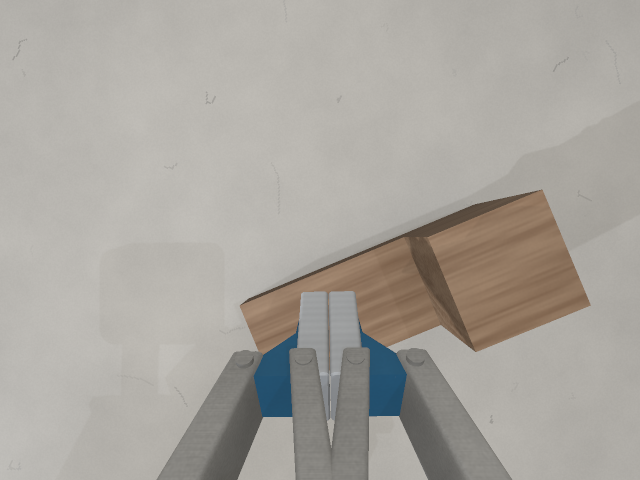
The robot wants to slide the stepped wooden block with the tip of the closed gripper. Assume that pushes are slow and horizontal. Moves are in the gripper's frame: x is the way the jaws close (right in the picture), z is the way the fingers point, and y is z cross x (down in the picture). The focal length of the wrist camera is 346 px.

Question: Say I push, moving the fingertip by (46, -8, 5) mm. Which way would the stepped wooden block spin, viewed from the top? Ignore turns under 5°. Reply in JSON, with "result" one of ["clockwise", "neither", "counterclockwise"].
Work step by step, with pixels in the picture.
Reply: The push goes from (328, 314) to (467, 285).
In the picture, it goes mostly right.
The center of mass is at (418, 284). Projected to the push's height, it's at (435, 293).
The push's line passes through the center of mass.
Pushing right, through the center of mass, slides it with almost no turn.
Answer: {"result": "neither"}
